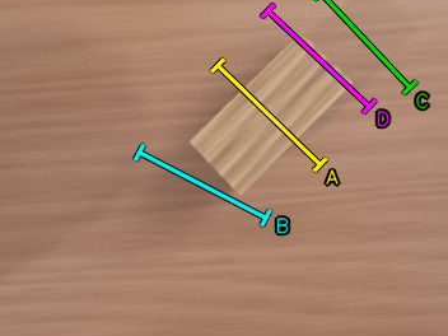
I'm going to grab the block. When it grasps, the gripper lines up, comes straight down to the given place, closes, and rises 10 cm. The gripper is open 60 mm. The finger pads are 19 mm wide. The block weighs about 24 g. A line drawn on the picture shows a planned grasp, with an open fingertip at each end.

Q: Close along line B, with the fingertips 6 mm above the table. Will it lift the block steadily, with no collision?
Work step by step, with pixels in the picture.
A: Open fingertips: (139, 152) and (265, 218)
Way in: clear.
The fingers overlap it by 16 mm from their tips.
They meet a corner or a slope.
That's too steep for friction to hold.
Answer: No
